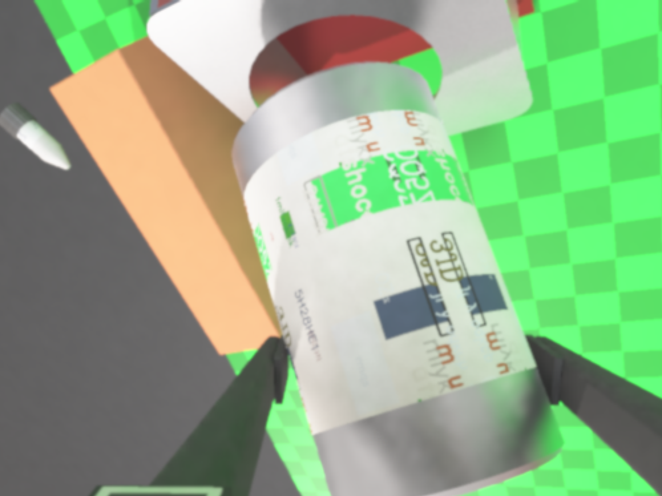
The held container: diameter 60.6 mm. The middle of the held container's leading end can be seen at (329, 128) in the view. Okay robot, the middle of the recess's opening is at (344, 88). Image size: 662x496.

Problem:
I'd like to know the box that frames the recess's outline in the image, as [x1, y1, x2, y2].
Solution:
[248, 15, 441, 140]
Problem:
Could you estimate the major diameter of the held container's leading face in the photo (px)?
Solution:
195 px
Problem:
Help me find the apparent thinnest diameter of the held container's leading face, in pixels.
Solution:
98 px
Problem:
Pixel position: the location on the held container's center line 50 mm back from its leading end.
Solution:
(381, 284)
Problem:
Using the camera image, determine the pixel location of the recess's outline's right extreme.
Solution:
(441, 85)
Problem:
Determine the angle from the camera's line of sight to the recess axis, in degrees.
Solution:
54°
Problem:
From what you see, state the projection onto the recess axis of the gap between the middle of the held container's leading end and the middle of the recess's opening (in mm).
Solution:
22.0 mm
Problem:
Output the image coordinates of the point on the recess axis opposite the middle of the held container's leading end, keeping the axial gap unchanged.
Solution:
(345, 149)
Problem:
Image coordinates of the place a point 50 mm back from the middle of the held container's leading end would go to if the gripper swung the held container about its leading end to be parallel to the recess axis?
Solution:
(330, 290)
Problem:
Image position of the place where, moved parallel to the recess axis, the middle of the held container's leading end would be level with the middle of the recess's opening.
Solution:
(329, 65)
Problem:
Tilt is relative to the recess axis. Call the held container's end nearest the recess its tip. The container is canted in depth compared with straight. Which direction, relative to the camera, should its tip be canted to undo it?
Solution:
Away from the camera
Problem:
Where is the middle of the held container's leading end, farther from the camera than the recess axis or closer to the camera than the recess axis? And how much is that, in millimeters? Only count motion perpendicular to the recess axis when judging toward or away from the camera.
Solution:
closer, 11.5 mm
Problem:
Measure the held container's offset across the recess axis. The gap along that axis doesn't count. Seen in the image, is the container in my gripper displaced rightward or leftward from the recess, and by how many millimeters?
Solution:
Leftward, 4.7 mm
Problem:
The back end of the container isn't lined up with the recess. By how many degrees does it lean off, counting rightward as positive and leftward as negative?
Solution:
+17°
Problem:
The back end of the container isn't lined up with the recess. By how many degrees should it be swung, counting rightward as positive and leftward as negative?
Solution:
-17°
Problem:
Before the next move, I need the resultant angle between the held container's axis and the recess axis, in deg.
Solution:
17°
